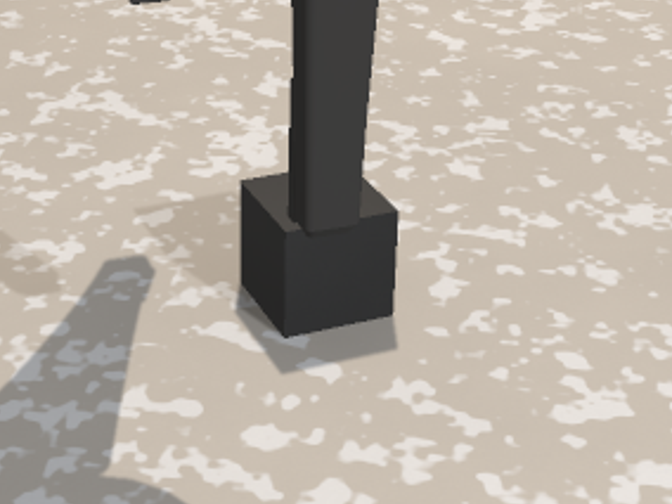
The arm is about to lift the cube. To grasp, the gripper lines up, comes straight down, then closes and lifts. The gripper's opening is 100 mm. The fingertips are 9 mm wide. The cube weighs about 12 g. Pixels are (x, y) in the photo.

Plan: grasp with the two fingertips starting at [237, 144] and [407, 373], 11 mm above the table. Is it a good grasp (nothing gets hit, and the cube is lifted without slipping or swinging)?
Yes
